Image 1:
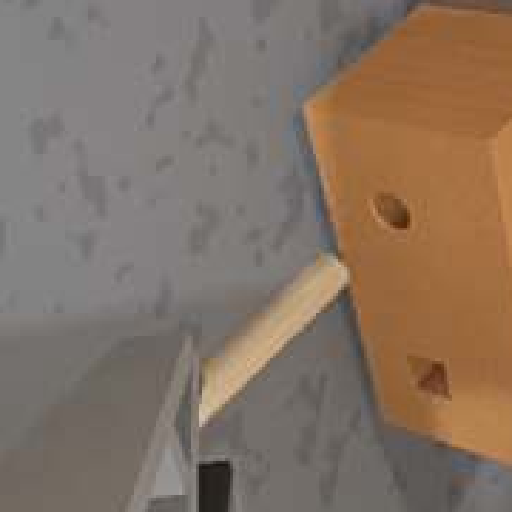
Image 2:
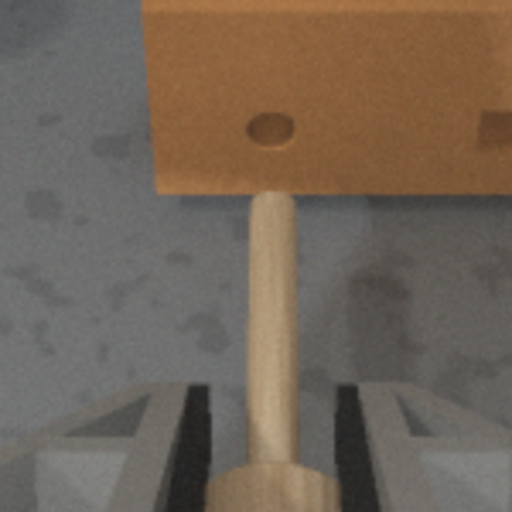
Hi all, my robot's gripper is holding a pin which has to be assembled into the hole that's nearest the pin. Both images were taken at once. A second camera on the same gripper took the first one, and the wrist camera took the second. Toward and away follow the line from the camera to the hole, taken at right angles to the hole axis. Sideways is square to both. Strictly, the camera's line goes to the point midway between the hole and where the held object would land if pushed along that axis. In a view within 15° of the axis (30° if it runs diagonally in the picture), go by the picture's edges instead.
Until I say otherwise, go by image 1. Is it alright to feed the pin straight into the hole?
Yes. It's lined up and straight, so slide it straight in.
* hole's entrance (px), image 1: (390, 212)
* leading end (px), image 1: (332, 269)
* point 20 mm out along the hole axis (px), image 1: (278, 319)
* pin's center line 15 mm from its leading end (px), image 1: (243, 354)
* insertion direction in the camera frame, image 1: [0.64, -0.55, 0.54]
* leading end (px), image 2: (273, 207)
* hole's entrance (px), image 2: (271, 131)
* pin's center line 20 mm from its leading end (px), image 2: (273, 375)
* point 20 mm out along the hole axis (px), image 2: (271, 279)
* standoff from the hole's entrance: 11 mm
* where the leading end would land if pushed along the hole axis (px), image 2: (273, 131)
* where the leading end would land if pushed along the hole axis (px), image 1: (390, 213)
